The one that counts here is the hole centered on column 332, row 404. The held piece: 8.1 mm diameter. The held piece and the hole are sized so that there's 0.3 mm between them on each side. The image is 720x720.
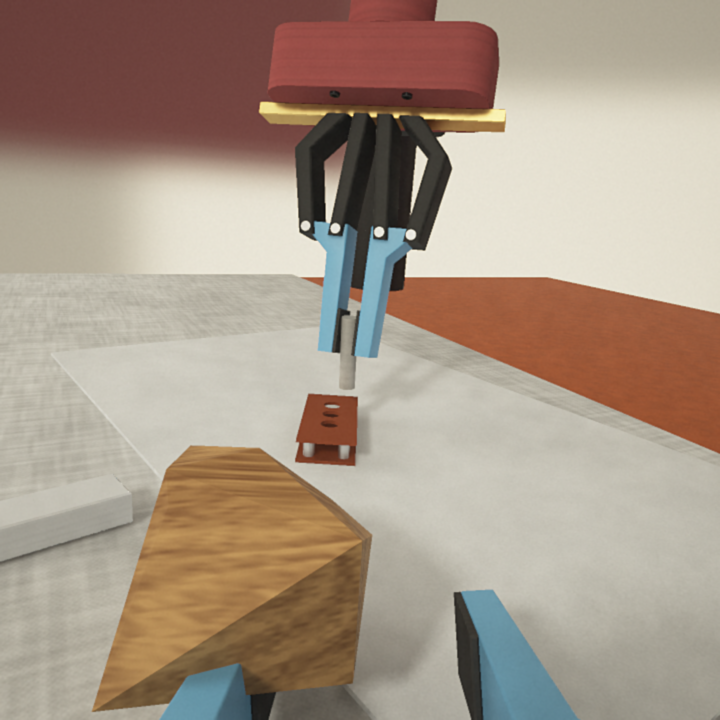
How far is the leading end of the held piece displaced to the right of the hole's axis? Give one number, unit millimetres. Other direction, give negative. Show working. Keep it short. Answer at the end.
Lower end at (346, 387), hole at (332, 404)
Gap along the axis ≈ 10.2 mm
Pushed straight in, it lands at (345, 406)
Its miss has a component of 13.0 px right
Scale that way ≈ 1.98 px/mm
Offset = 13.0 / 1.98 = 6.6 mm
=> 6.6

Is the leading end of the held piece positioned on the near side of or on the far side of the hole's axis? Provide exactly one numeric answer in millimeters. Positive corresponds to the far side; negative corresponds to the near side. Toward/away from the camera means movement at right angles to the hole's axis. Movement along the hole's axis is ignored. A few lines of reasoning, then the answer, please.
Lower end at (346, 387), hole at (332, 404)
Gap along the axis ≈ 10.2 mm
Pushed straight in, it lands at (345, 406)
Its miss has a component of 1.0 px to the near side
Scale that way ≈ 0.68 px/mm
Offset = 1.0 / 0.68 = 1.5 mm
=> -1.5

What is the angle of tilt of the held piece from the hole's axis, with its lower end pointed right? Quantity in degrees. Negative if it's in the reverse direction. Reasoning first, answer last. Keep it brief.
Lower end at (346, 387)
30 mm back along its center line: (349, 329)
If it were straight, that would be at (350, 329)
The difference has a component of 1.0 px left
At about 2.06 px/mm, that's 1.0 / 2.06 = 0.5 mm
Its top leans asin(0.5 / 30) = 1° that way, so its lower end points right
=> 1
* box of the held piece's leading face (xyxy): [338, 384, 354, 390]
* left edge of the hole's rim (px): (324, 404)
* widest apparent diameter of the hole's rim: 17 px
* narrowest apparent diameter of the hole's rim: 6 px
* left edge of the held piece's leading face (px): (338, 387)
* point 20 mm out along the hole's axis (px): (334, 367)
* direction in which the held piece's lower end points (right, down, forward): [-0.05, 0.95, 0.29]
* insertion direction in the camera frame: [-0.07, 0.96, 0.27]
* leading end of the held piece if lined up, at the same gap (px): (333, 385)
